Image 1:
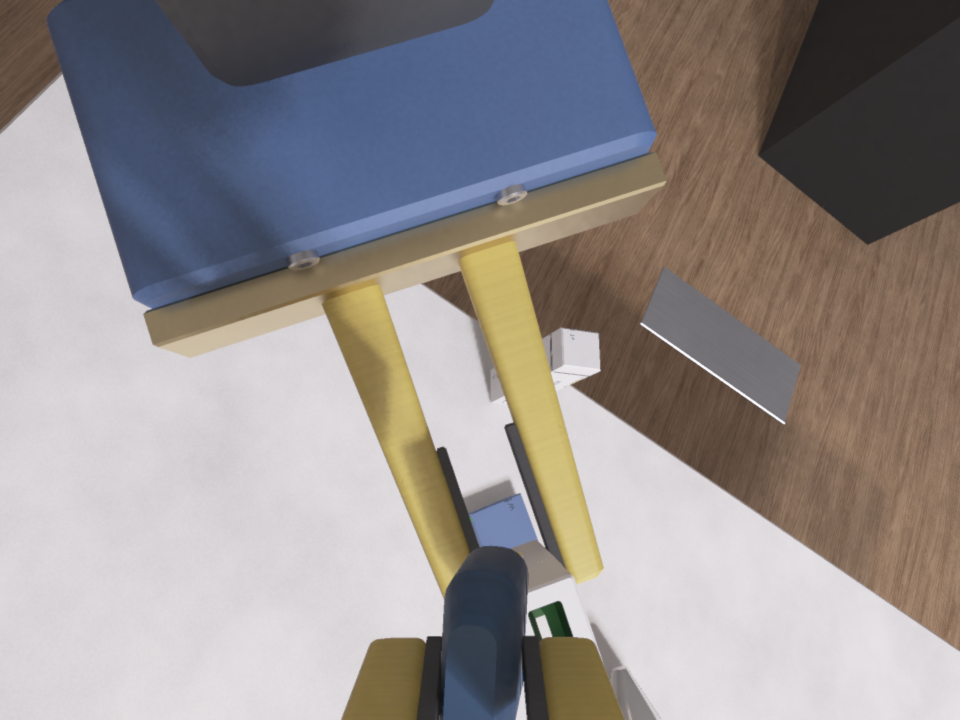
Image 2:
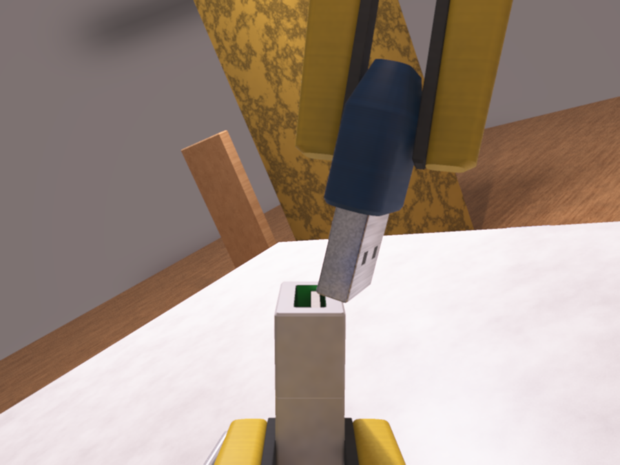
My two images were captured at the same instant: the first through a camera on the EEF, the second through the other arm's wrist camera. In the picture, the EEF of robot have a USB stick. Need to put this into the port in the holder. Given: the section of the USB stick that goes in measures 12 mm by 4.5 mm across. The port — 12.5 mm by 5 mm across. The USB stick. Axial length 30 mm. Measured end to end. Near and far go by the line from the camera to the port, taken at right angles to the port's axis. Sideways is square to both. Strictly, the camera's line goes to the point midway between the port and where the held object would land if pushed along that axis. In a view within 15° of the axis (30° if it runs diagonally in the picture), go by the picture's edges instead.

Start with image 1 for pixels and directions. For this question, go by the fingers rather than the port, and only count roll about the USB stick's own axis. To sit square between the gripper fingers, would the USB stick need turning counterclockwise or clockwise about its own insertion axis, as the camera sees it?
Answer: Counterclockwise
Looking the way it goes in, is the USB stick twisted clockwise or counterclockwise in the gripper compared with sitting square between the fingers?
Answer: It's twisted clockwise in the gripper.
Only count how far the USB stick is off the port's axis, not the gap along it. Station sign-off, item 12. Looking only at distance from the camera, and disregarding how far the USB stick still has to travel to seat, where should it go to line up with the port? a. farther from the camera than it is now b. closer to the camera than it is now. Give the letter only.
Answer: a
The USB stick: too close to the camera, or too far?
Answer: Too close
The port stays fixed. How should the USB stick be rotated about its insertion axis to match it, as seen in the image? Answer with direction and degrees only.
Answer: counterclockwise 22 degrees
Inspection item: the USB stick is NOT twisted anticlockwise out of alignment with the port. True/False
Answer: True
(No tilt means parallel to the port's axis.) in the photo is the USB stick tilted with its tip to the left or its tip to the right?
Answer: right
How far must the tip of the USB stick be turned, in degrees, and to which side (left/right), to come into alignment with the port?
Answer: 12 degrees, left
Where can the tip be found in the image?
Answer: (503, 596)
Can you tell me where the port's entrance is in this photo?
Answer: (558, 649)
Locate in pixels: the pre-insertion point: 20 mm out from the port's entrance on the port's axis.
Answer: (592, 704)
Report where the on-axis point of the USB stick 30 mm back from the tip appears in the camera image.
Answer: (469, 685)
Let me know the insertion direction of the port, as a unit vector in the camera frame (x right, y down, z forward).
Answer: [-0.08, 0.07, 0.99]
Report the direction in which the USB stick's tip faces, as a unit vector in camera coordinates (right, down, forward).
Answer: [0.14, 0.03, 0.99]
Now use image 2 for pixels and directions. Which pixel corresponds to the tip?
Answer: (344, 289)
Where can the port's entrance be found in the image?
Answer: (309, 295)
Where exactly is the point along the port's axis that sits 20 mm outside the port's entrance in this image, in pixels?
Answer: (309, 170)
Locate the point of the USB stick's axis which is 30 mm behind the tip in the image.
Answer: (399, 70)
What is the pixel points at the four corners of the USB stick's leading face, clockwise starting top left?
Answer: (314, 293), (343, 276), (371, 285), (346, 304)
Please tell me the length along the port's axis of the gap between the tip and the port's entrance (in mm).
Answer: 4 mm
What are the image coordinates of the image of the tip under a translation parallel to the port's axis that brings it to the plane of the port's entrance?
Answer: (344, 316)
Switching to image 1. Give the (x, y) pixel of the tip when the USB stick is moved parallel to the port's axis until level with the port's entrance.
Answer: (500, 589)
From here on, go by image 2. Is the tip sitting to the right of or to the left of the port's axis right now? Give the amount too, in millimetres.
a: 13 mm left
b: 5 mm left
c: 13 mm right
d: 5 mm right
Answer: d
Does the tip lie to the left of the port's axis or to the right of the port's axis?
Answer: right
